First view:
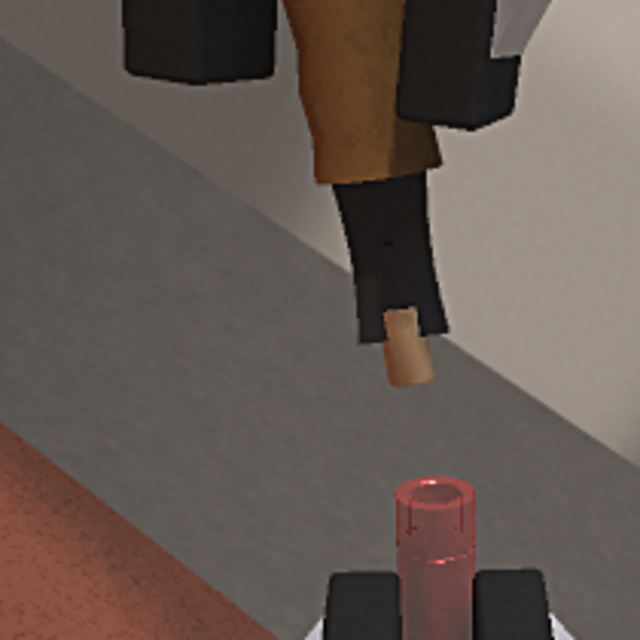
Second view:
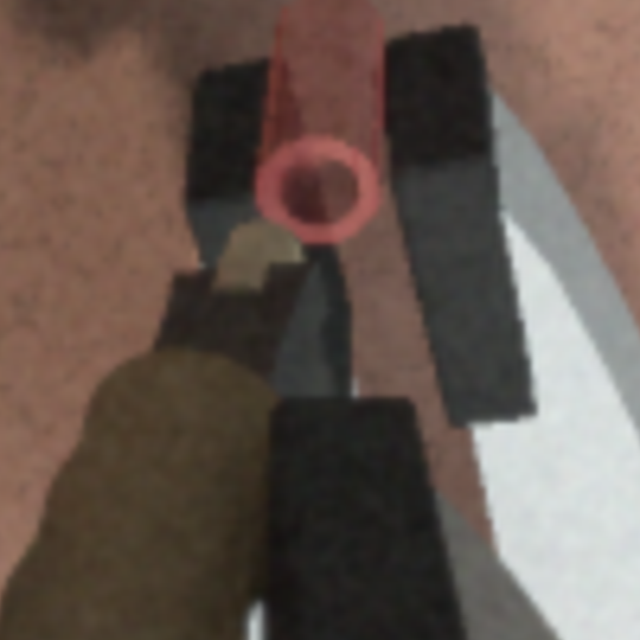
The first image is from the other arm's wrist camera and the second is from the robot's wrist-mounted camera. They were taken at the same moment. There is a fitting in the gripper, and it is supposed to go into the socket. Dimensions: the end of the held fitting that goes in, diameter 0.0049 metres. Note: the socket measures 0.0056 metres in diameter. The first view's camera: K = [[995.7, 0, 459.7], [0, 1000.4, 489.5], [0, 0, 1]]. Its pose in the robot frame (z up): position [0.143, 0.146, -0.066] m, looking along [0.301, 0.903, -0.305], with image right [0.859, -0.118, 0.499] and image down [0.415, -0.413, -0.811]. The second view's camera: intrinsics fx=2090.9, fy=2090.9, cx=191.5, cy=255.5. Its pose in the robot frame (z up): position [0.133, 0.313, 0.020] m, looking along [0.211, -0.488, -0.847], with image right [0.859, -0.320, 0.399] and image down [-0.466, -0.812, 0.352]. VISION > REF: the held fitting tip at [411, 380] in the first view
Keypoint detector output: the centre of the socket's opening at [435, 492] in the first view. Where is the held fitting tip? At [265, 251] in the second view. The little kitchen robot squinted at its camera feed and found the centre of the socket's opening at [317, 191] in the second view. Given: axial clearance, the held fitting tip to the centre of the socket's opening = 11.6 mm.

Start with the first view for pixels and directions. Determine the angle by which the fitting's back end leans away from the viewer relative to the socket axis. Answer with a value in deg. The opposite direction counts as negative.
3

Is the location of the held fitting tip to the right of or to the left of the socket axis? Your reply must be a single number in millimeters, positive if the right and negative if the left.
-2

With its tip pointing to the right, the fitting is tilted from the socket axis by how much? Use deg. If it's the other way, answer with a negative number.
7

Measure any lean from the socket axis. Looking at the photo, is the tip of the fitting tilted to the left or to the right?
To the right.

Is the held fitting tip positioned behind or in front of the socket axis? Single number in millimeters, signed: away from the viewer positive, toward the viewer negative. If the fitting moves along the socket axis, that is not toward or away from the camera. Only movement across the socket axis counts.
3

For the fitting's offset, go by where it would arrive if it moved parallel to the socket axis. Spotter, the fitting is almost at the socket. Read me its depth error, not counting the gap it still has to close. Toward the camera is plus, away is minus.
-3 mm

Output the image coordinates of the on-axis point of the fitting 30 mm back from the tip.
[363, 73]

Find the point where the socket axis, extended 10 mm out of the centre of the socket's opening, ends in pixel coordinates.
[433, 404]

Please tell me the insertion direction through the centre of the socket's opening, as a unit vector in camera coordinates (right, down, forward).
[0.00, 0.91, 0.42]

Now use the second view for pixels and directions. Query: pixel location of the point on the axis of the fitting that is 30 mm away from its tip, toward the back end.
[154, 547]

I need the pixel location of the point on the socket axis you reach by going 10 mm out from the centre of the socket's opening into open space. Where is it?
[311, 270]

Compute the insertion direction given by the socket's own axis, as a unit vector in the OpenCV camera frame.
[0.09, -0.54, 0.84]

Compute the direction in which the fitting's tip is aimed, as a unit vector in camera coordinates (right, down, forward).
[0.22, -0.52, 0.83]

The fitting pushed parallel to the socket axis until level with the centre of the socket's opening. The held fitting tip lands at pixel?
[276, 160]

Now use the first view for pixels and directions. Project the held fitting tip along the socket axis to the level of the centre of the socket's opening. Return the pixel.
[414, 481]
